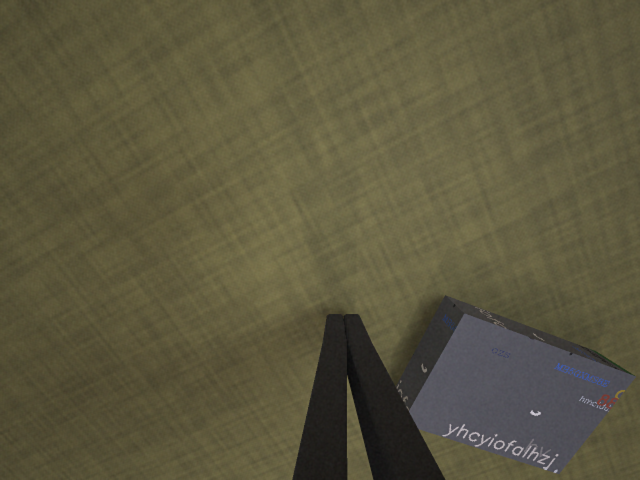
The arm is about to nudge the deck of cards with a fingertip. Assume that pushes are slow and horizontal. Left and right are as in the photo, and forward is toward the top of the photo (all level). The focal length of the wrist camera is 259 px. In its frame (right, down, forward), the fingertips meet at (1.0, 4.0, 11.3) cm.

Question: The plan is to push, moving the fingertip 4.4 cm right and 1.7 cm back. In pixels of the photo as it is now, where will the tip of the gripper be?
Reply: (439, 363)

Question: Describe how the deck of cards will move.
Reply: It slides along with almost no turn.
